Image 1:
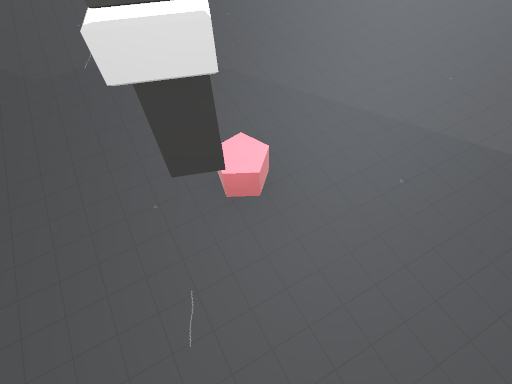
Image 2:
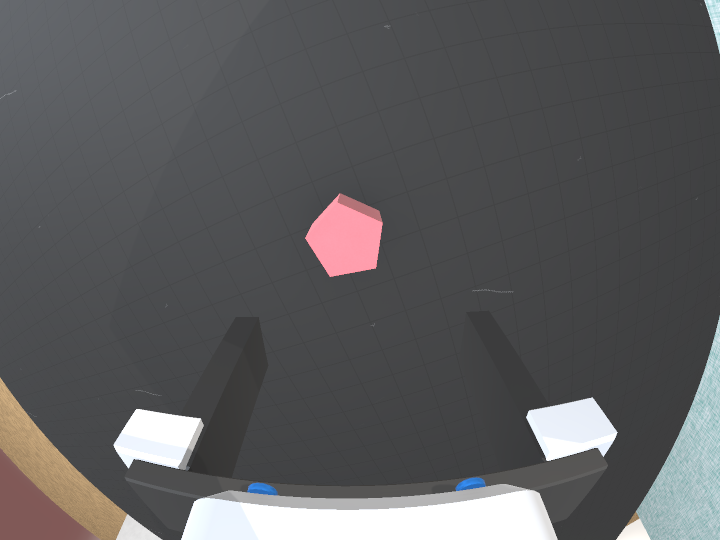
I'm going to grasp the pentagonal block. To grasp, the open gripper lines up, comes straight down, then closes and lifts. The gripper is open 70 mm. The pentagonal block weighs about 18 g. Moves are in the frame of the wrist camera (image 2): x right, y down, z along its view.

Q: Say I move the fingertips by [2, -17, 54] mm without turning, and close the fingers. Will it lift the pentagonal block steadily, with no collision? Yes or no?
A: No
